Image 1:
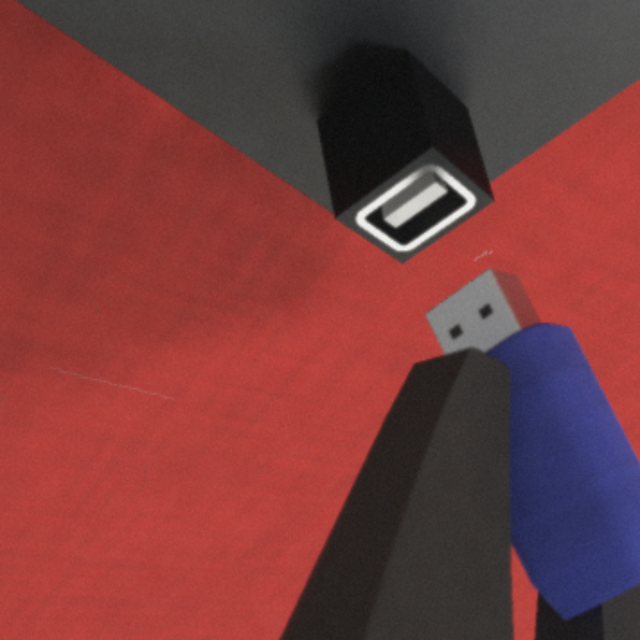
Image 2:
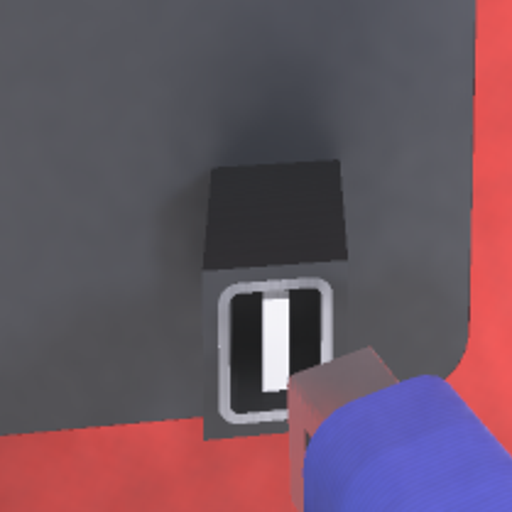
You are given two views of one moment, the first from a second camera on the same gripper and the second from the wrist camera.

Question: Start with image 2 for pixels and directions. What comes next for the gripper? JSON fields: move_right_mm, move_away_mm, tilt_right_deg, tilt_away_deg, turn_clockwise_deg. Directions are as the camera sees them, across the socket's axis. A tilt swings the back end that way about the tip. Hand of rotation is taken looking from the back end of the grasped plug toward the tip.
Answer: {"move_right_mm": -4.7, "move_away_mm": 2.1, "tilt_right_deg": -22, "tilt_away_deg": 1, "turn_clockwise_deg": 2}
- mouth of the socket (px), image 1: (416, 209)
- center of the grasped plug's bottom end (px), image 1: (471, 293)
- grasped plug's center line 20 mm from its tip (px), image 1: (538, 428)
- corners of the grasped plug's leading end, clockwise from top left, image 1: (422, 314), (489, 266), (518, 273), (454, 318)
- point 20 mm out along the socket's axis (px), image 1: (445, 328)
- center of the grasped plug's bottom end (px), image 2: (331, 422)
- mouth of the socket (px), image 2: (275, 350)
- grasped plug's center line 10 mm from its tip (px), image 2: (383, 497)
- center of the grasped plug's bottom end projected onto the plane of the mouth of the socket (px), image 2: (326, 323)
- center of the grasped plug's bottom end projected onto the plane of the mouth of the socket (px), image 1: (451, 217)
